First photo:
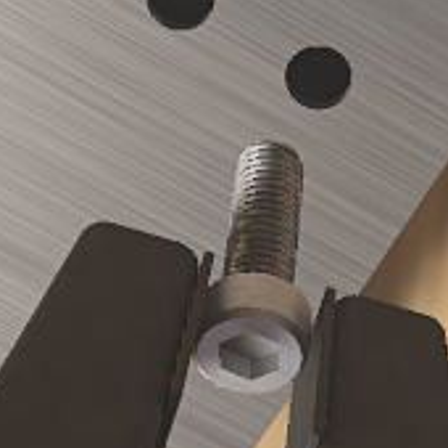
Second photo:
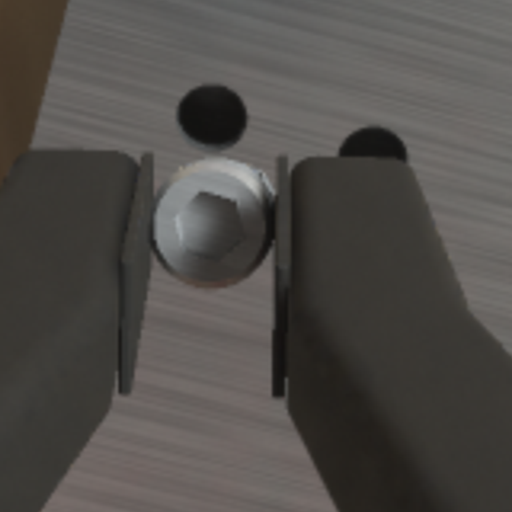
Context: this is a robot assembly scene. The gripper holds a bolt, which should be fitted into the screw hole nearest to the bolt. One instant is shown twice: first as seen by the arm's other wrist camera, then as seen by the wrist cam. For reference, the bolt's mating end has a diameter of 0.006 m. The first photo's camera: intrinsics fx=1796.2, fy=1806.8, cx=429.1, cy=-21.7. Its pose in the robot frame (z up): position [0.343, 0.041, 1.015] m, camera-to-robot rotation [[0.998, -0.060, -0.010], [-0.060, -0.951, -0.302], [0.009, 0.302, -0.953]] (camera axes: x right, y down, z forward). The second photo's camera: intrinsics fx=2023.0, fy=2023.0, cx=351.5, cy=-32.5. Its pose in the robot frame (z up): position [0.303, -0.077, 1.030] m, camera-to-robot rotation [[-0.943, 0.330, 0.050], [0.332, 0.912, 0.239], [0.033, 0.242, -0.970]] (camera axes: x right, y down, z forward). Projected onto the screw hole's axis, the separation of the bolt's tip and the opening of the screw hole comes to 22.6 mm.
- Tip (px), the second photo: [238, 197]
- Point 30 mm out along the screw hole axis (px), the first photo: [300, 204]

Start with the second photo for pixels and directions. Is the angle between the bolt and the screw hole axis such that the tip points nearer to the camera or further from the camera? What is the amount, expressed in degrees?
15° further

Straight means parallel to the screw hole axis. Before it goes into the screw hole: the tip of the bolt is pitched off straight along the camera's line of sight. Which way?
Away from the lens
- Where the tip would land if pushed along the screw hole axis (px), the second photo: [243, 113]
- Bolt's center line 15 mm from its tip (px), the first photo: [257, 282]

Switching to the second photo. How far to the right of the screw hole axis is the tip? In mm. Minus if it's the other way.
3.0

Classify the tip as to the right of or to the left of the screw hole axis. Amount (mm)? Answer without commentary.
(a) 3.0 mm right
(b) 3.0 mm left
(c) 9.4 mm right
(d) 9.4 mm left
a
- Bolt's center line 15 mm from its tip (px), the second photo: [220, 215]

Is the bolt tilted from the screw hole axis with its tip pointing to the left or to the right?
Right

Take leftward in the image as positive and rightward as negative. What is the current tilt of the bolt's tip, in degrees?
-5°
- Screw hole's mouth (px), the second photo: [211, 118]

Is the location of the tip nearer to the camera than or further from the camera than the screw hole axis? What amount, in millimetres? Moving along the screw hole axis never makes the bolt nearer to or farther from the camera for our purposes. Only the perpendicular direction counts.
0.8 mm nearer
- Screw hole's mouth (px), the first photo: [318, 77]
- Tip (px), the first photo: [271, 165]
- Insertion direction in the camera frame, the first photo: [-0.01, -0.30, 0.95]
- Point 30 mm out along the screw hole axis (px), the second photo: [199, 235]
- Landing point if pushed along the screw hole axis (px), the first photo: [288, 74]
